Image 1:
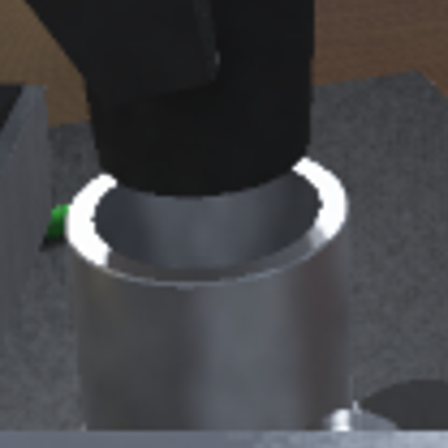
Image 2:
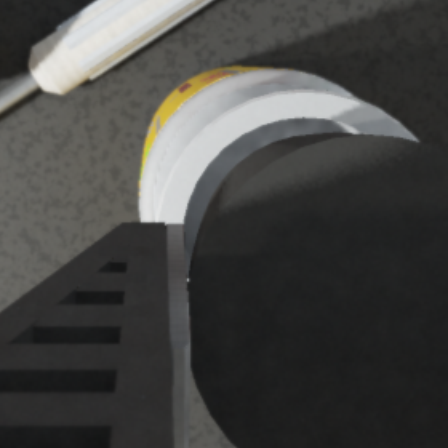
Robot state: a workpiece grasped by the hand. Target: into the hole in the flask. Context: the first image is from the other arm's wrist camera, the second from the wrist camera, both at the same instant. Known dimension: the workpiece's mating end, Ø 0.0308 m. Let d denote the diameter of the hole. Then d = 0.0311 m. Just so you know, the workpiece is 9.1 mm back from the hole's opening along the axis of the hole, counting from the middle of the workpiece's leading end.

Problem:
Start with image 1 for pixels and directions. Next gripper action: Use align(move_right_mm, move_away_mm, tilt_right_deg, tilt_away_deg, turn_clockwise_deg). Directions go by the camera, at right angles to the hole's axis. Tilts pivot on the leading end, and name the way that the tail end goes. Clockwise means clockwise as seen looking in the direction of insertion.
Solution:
align(0.0, 0.1, 0, 0, 0)
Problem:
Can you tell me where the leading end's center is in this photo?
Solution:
(204, 146)
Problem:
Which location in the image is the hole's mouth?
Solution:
(207, 206)
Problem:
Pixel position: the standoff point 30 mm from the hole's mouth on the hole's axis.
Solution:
(195, 0)
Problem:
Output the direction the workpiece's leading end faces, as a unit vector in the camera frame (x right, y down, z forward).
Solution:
[0.03, 0.96, 0.29]
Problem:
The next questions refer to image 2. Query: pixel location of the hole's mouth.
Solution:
(305, 240)
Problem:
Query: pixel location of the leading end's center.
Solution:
(315, 252)
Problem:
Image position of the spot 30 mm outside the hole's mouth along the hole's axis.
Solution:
(344, 287)
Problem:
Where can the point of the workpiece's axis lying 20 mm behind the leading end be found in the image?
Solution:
(343, 287)
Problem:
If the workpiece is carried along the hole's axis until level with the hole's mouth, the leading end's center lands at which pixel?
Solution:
(305, 240)
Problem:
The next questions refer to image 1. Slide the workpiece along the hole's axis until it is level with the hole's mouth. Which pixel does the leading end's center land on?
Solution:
(207, 207)
